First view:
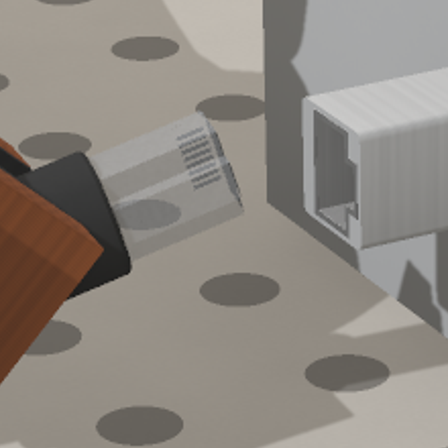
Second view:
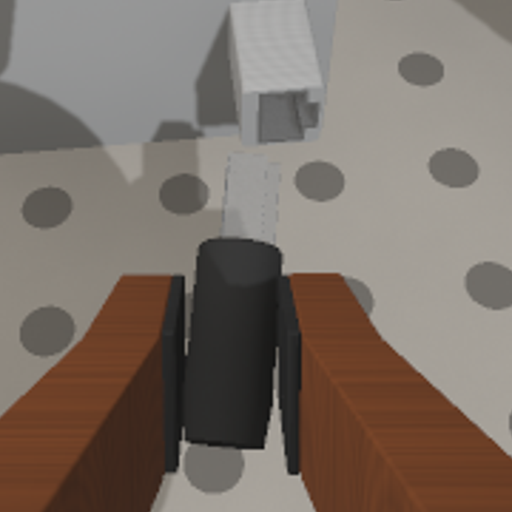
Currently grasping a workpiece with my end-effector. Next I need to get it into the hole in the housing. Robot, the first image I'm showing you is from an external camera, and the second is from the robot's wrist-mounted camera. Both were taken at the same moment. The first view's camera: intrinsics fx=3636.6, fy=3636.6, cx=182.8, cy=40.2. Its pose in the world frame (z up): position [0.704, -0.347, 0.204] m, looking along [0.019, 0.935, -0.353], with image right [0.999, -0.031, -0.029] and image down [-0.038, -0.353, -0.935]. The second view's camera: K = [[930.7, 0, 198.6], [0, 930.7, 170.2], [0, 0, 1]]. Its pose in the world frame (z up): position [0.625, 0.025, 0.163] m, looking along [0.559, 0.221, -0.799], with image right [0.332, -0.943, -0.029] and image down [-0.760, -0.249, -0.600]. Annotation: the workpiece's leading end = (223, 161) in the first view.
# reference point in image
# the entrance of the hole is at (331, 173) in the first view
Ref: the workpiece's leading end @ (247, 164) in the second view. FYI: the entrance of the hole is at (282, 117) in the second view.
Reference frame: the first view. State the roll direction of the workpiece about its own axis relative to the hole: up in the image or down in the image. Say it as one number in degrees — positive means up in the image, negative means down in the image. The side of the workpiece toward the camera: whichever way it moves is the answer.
0
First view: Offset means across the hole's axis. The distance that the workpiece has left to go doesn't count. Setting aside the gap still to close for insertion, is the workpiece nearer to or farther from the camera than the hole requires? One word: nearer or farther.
farther
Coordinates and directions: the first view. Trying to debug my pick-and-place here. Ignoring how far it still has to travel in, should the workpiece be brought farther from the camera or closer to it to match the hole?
Closer
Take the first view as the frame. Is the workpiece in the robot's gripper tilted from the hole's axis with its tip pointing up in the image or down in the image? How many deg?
Up, 11°
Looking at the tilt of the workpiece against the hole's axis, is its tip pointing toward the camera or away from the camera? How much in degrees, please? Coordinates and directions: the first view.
Toward, 17°
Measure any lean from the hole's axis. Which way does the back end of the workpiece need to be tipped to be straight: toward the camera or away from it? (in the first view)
The back end needs to be tipped toward the camera.
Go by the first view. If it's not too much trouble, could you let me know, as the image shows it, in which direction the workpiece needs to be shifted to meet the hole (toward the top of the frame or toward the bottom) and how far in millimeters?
Toward the bottom of the frame, 4 mm
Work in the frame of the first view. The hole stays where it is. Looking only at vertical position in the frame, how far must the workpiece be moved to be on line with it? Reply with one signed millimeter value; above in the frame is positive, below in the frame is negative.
-4 mm
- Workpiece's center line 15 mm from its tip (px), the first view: (107, 210)
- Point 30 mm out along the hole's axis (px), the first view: (101, 223)
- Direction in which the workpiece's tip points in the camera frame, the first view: [0.92, -0.38, 0.12]
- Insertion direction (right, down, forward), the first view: [0.90, -0.18, 0.40]
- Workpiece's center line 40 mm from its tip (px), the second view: (227, 406)
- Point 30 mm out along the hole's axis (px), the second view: (307, 262)
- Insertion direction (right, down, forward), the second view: [-0.08, -0.80, 0.60]
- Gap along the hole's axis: 11 mm
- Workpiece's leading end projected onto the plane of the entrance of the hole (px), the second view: (240, 117)
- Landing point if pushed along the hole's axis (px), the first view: (302, 144)
